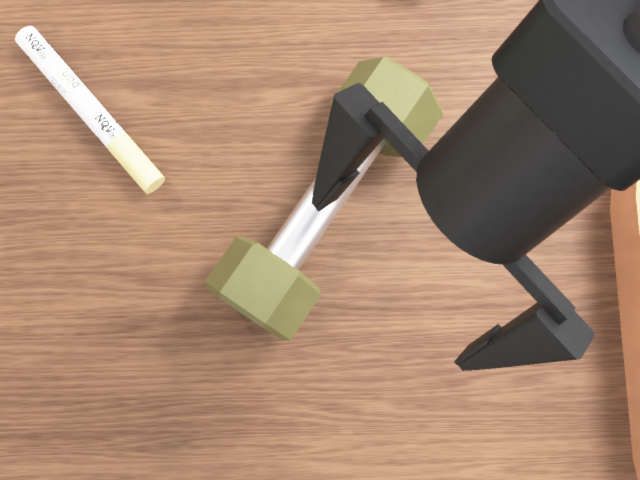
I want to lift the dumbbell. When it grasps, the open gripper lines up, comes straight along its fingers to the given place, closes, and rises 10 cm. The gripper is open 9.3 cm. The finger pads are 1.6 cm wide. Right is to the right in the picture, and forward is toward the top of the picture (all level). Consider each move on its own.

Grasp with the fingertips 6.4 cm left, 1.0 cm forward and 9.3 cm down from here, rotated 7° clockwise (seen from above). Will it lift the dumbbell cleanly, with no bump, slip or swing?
No.

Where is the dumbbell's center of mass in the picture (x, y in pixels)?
(325, 196)

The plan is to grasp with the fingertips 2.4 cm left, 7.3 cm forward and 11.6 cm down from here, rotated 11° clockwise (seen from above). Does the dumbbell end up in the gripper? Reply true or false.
false
